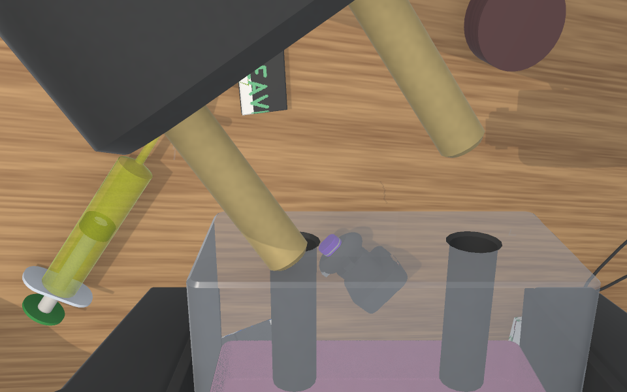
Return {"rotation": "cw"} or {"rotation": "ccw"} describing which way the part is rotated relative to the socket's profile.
{"rotation": "ccw"}
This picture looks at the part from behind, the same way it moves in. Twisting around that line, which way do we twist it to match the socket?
Clockwise.
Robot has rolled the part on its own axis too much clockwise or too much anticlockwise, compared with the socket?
anticlockwise
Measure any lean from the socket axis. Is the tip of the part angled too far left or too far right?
Too far right
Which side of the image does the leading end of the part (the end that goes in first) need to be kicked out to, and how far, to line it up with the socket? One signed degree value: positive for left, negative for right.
33°
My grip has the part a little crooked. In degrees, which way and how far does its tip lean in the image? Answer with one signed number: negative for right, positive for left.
-33°
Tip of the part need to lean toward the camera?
Yes
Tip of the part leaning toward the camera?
No
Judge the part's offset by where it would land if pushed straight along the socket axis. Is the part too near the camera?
Yes
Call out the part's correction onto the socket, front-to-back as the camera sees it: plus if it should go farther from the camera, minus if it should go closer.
+6.2 mm
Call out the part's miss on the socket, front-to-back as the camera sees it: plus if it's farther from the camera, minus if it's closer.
-6.2 mm
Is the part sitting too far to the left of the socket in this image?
Yes
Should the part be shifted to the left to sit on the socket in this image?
No
